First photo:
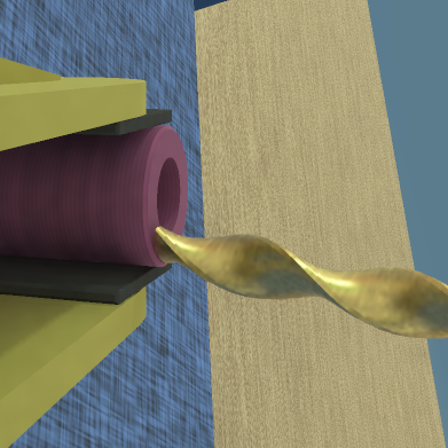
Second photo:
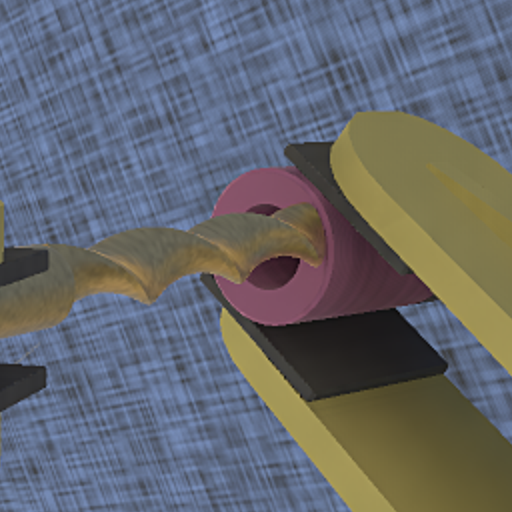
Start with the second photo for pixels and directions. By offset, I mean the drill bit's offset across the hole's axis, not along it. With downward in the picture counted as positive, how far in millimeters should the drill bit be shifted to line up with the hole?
+0.7 mm
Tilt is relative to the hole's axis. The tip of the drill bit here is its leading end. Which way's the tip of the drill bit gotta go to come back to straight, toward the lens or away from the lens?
Toward
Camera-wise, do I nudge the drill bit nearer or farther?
farther
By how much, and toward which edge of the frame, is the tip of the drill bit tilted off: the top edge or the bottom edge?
2° toward the top edge
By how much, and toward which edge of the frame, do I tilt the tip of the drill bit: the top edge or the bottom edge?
2° toward the bottom edge
